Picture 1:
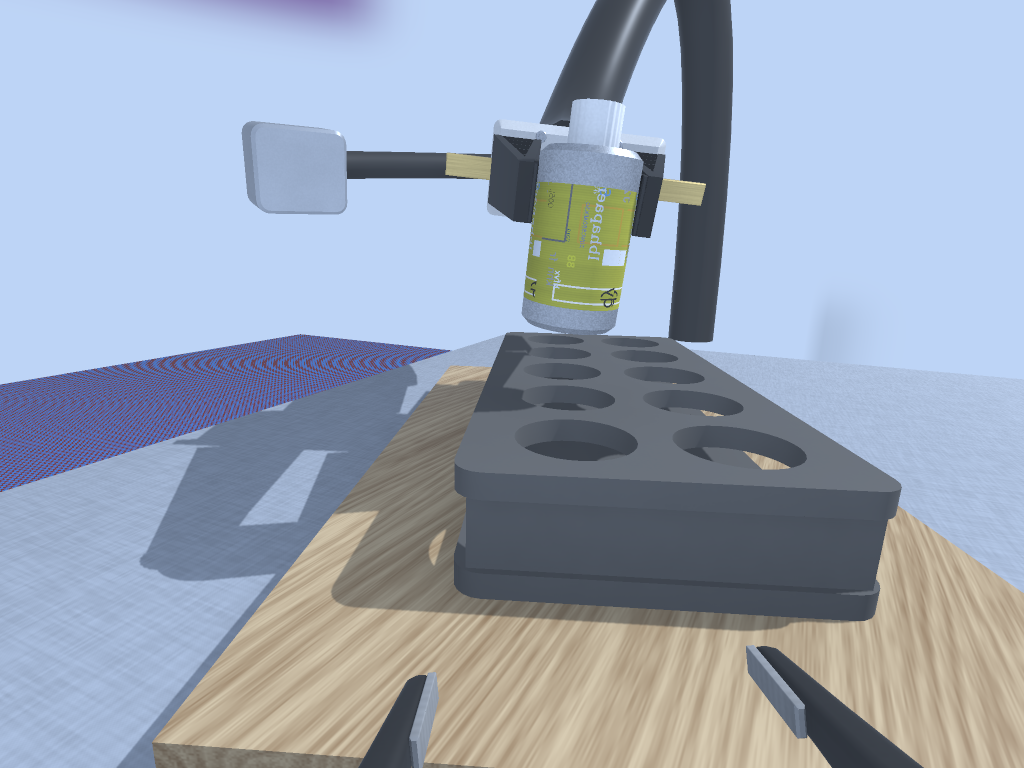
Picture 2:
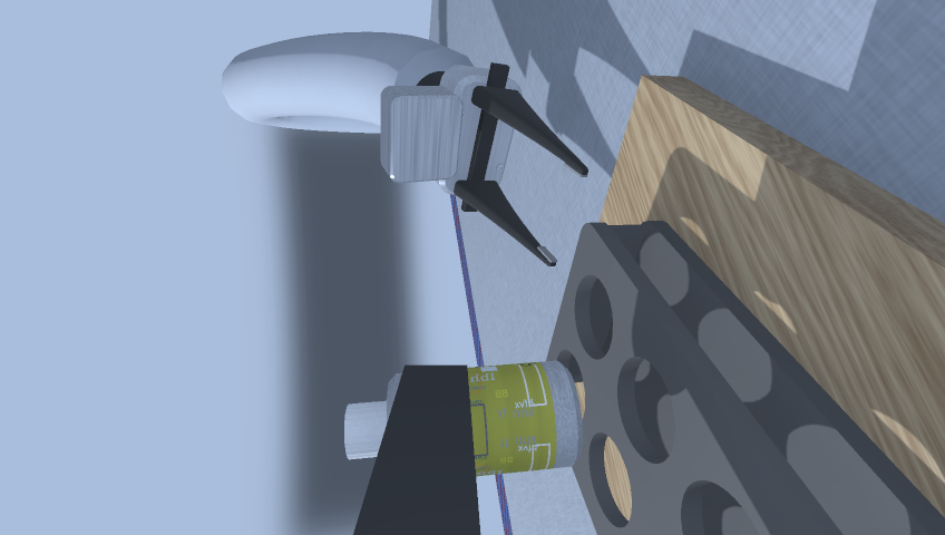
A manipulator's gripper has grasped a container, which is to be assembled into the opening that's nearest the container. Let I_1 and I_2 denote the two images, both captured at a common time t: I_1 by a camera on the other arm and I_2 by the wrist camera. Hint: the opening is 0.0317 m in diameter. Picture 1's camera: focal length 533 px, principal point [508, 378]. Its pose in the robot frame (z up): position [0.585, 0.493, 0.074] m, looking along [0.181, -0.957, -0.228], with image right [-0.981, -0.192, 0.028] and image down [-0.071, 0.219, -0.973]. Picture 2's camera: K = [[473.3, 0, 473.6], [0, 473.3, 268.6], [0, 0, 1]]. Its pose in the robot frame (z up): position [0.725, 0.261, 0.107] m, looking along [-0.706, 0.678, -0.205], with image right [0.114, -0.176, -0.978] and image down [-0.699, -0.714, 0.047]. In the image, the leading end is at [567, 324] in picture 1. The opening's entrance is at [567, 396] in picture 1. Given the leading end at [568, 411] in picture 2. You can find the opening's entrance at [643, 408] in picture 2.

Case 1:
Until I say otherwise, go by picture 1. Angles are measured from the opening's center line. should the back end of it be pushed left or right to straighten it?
left
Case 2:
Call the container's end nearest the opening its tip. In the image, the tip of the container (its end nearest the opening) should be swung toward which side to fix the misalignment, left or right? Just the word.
right
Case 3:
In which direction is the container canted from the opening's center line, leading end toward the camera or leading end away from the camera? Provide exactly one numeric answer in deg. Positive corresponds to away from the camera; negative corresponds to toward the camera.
+4.5
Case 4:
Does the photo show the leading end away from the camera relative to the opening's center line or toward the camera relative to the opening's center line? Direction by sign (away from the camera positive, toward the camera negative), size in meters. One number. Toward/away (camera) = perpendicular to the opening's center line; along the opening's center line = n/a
-0.0013
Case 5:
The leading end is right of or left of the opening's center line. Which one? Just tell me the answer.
left
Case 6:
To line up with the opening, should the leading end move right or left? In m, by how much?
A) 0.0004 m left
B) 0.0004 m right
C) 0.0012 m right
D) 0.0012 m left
C
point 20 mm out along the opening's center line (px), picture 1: [570, 337]
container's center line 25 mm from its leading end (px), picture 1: [578, 245]
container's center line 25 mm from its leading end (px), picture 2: [485, 418]
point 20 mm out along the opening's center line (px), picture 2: [582, 415]
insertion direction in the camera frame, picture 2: [0.98, -0.05, 0.20]
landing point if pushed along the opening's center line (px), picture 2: [642, 402]
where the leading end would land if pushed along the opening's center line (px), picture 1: [563, 397]
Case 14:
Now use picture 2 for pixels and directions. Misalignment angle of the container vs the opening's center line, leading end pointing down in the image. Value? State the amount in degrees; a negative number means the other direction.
+1.4
